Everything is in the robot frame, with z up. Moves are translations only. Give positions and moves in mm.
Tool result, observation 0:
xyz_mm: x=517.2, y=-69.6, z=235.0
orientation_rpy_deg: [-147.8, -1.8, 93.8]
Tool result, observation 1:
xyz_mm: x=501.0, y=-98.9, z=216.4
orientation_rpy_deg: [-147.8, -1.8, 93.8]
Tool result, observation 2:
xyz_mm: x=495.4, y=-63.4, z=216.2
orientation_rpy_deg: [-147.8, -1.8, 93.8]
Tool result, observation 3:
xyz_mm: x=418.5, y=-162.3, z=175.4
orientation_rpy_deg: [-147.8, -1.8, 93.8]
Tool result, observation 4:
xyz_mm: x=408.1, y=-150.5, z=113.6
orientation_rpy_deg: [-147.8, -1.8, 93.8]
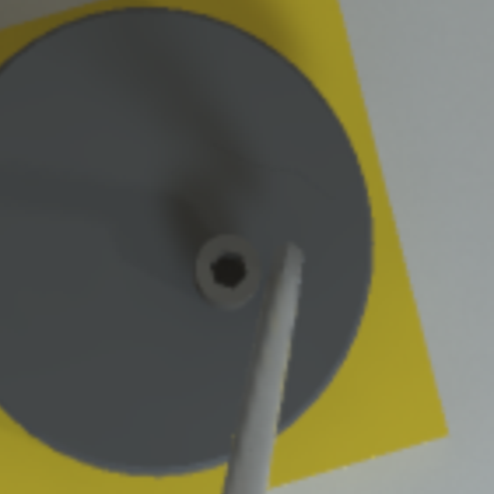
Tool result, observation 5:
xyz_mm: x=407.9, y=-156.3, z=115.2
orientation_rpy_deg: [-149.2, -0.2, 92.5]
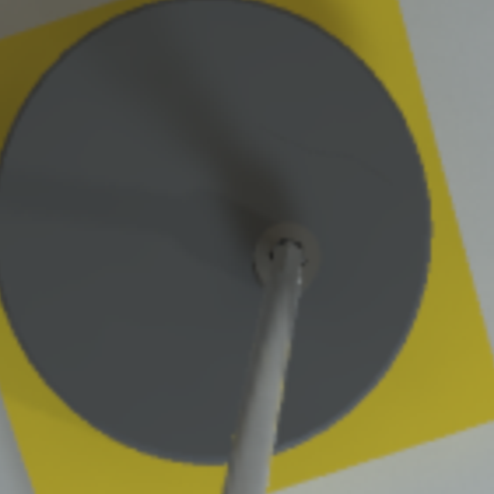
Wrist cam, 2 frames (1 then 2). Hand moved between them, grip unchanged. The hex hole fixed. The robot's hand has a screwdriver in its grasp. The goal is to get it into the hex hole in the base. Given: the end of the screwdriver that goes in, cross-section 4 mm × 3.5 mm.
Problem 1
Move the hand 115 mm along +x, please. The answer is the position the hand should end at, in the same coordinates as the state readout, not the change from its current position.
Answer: x=522.9, y=-156.3, z=115.2
